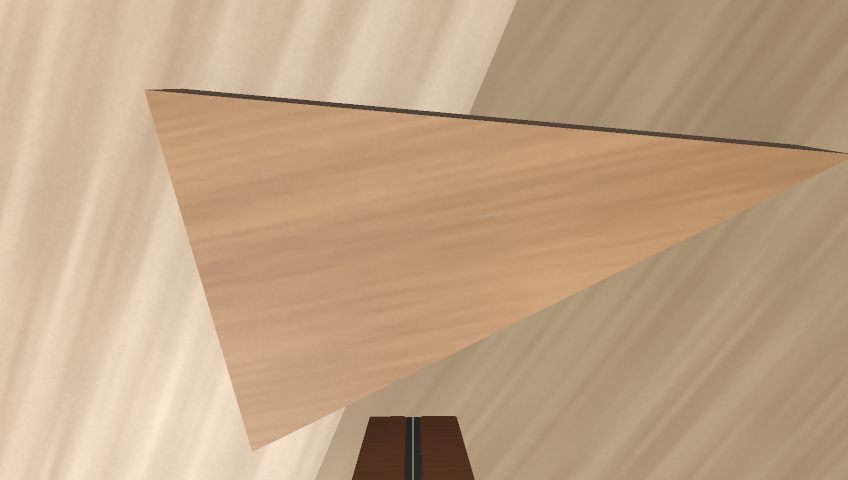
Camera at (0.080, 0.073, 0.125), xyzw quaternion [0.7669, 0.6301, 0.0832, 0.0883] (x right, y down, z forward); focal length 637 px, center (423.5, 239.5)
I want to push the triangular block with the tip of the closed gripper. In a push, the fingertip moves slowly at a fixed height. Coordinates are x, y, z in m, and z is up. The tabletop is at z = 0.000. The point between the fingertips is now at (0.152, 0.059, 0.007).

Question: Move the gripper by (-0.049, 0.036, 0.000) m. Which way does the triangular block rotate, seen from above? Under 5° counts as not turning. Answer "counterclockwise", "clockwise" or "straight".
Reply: counterclockwise
